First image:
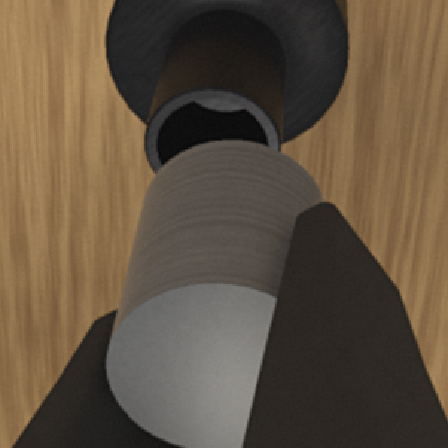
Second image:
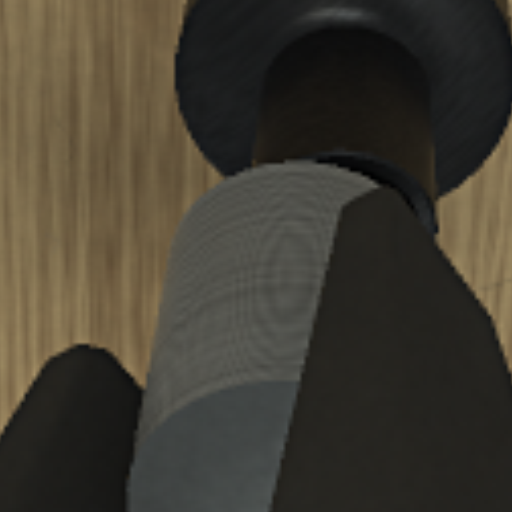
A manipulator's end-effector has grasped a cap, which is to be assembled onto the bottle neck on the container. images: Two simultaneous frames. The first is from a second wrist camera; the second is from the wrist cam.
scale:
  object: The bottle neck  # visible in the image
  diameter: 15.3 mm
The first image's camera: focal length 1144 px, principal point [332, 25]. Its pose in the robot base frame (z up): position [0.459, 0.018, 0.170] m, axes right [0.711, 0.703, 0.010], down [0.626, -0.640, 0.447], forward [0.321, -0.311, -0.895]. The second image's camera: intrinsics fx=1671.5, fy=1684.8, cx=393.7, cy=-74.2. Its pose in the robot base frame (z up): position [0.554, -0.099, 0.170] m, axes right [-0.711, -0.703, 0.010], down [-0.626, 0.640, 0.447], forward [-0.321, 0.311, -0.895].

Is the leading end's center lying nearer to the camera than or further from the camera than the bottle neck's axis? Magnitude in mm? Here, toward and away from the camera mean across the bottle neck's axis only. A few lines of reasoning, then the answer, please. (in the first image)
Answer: The first image: leading end at [234, 217], bottle neck at [212, 147]
The second image: leading end at [299, 270], bottle neck at [341, 233]
Let g be the gap along the axis, d the offset away from the first image's camera, and s the offset to the right in the first image
s ≈ 3.3 mm
In the first image it looks 6.9 mm out along the axis: 0.54 g + 0.84 d - 0.02 s = 6.9
In the second image it looks 2.7 mm out along the axis: 0.6 g - 0.79 d - 0.09 s = 2.7
Solving: g = 8.6 mm, d = 2.8 mm
Answer: further, 2.8 mm
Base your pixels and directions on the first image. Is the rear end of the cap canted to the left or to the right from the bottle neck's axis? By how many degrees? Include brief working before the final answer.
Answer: Leading end at [234, 217]
20 mm back along its center line: [219, 349]
If it were straight, that would be at [219, 349]
The difference has a component of 0.0 px to the left
At about 11.15 px/mm, that's 0.0 / 11.15 = 0.0 mm
Its rear end leans asin(0.0 / 20) = 0° that way
Answer: 0°
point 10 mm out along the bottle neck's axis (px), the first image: [204, 200]
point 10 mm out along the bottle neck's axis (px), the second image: [339, 316]
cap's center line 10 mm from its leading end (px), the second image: [294, 363]
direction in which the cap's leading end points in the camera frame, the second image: [-0.01, -0.45, 0.89]
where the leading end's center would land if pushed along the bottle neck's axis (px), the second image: [304, 200]
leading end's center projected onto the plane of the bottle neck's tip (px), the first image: [239, 171]
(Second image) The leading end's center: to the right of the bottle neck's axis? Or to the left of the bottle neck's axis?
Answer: left
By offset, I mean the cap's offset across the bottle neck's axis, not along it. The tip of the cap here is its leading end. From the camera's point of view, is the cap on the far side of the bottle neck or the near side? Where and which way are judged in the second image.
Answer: The near side
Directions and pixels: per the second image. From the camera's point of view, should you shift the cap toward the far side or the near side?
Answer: The far side
